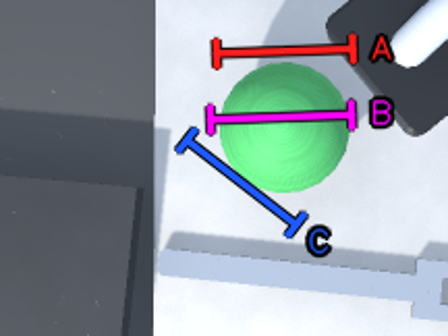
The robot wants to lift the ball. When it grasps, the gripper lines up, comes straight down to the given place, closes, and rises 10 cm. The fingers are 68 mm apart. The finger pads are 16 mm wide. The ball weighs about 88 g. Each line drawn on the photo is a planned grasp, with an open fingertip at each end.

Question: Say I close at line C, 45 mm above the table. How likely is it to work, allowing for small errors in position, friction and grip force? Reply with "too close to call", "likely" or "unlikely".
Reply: unlikely
